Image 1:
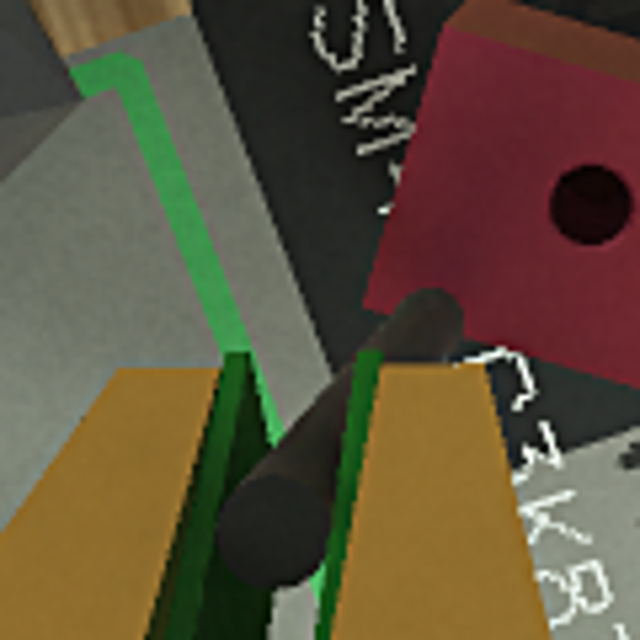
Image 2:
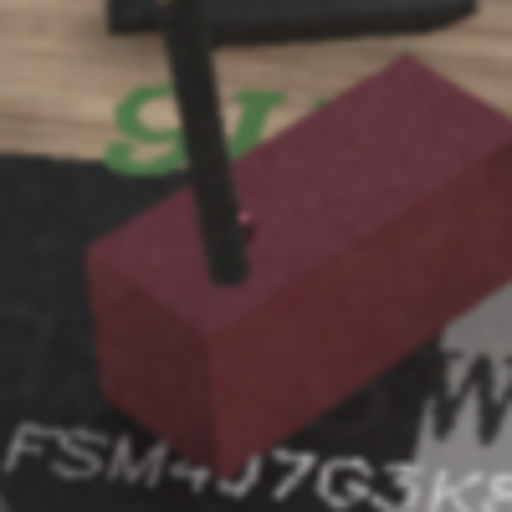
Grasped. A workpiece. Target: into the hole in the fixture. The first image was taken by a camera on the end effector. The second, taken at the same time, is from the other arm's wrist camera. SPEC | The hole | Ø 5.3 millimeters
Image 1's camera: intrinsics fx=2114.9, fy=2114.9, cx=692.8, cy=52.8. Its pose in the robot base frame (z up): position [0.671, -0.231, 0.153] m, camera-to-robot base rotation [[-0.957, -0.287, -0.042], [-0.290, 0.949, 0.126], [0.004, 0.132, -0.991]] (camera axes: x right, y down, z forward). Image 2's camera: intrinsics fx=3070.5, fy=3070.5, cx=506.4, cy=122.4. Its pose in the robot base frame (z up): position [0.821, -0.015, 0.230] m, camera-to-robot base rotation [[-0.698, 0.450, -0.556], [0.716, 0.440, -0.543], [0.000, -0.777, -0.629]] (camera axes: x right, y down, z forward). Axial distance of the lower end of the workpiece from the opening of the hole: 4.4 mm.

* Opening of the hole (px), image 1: (590,206)
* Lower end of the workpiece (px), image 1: (430,321)
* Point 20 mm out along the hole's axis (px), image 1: (573,282)
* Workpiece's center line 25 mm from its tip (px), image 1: (373,398)
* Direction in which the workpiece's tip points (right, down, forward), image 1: [-0.01, -0.03, 1.00]
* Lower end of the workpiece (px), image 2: (229,273)
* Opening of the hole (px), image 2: (228,231)
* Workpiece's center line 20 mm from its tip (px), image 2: (199,111)
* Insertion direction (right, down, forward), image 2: [0.00, 0.78, 0.63]
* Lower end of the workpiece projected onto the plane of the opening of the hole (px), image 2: (232,306)
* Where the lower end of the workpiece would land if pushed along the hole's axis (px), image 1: (438,304)
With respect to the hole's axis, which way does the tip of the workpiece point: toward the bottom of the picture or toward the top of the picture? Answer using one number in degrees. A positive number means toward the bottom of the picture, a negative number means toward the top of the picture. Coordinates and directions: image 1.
6
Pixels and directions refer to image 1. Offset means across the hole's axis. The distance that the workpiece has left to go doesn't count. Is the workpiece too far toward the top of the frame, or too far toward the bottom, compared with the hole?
Too far toward the bottom
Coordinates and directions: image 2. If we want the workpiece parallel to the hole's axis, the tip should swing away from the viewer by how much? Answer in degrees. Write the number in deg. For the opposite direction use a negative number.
4
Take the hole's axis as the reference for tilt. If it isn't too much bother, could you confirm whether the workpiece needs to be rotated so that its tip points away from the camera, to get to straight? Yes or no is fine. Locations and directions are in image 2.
Yes
